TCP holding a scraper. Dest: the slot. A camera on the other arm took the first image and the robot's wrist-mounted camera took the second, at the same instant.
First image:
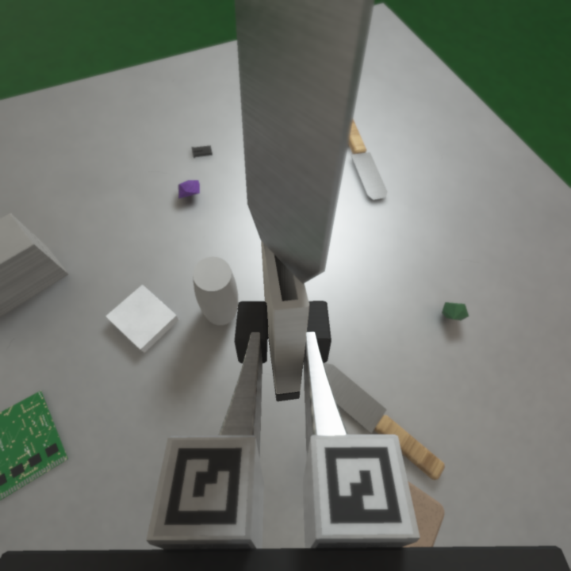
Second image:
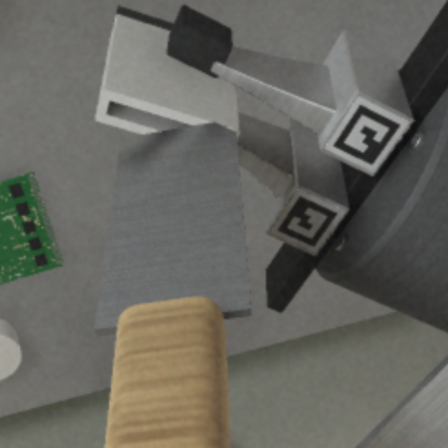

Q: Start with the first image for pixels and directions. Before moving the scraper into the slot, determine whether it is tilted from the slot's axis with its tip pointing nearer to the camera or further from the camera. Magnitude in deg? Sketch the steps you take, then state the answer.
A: Tip at (281, 260)
30 mm back along its center line: (286, 139)
If it were straight, that would be at (281, 139)
The difference has a component of 0.6 px further from the camera
At about 2.86 px/mm, that's 0.6 / 2.86 = 0.2 mm
Its tail end leans asin(0.2 / 30) = 0° that way
Answer: 0 degrees
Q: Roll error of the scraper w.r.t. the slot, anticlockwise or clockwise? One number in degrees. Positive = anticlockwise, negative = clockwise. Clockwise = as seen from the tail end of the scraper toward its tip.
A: 27
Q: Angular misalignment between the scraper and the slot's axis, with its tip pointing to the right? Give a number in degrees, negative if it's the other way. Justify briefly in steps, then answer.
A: Tip at (281, 260)
30 mm back along its center line: (286, 139)
If it were straight, that would be at (281, 139)
The difference has a component of 4.5 px to the right
At about 5.75 px/mm, that's 4.5 / 5.75 = 0.8 mm
Its tail end leans asin(0.8 / 30) = 2° that way, so its tip points to the left
Answer: -2
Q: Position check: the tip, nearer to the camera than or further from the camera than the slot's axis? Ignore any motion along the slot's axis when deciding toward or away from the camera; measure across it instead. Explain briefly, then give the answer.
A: The first image: tip at (281, 260), slot at (281, 252)
The second image: tip at (177, 129), slot at (167, 125)
Let g be the gap along the axis, d the offset away from the first image's camera, and s the offset to the right in the first image
s ≈ 0.1 mm
In the first image it looks -1.7 mm out along the axis: 0.71 g + 0.71 d = -1.7
In the second image it looks 2.5 mm across the axis (right is positive): -0.93 d + 0.37 s = 2.5
Solving: g = 0.3 mm, d = -2.6 mm
Answer: Nearer
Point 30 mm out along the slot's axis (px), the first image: (281, 133)
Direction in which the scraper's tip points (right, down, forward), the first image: [-0.03, 0.64, 0.76]
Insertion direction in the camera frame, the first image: [-0.01, 0.64, 0.77]
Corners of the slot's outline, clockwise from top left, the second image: (109, 100), (228, 136), (223, 149), (105, 114)
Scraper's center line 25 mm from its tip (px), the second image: (176, 181)
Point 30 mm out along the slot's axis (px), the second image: (164, 192)
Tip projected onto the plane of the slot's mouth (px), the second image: (177, 129)
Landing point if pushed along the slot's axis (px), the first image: (281, 260)
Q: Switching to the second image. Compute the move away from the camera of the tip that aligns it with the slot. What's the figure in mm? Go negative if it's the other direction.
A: -0.9
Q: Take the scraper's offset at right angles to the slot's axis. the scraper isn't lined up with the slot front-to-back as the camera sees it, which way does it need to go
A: forward, toward the camera
